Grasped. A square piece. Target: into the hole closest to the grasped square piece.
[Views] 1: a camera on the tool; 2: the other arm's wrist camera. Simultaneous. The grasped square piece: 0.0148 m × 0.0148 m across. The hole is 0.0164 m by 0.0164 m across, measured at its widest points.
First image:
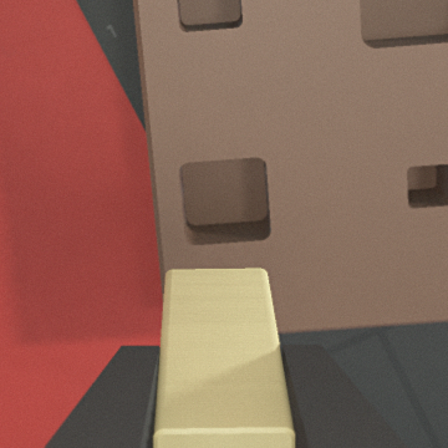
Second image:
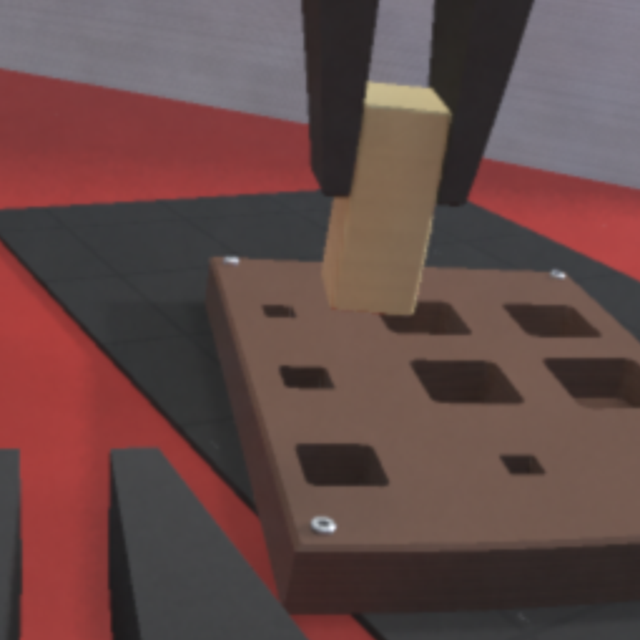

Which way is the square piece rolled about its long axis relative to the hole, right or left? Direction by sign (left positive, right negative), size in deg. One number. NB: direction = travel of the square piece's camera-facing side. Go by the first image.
-4.1
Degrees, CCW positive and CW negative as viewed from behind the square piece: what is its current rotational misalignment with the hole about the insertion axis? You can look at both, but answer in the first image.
-4.1°
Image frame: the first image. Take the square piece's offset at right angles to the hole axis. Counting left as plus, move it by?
-2.1 mm
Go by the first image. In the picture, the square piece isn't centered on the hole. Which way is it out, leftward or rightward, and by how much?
Leftward, 2.1 mm
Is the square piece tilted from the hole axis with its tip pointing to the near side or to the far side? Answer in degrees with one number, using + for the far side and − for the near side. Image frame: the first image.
-4.8
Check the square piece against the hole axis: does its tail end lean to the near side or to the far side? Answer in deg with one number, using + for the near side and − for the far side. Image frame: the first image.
-4.8
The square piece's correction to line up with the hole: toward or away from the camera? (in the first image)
Toward
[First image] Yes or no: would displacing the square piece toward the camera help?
Yes
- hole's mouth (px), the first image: (225, 201)
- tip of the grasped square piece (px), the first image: (216, 313)
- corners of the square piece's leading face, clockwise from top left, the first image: (165, 268), (267, 266), (266, 356), (167, 357)
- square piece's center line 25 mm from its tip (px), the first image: (221, 422)
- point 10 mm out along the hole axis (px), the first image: (226, 219)
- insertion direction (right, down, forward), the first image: [0.01, -0.21, 0.98]
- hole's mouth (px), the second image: (341, 464)
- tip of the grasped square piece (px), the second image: (365, 294)
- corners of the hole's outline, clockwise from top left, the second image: (292, 442), (372, 444), (391, 486), (307, 486)
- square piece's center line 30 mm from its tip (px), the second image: (394, 131)
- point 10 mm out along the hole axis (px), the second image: (349, 418)
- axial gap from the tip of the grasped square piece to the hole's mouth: 36.9 mm
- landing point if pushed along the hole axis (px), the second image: (334, 476)
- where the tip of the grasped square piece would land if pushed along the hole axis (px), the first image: (214, 226)
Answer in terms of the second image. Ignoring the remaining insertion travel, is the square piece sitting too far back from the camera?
No.
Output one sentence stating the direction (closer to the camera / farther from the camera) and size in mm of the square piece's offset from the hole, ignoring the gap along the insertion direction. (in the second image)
The square piece is 5.2 mm closer to the camera.
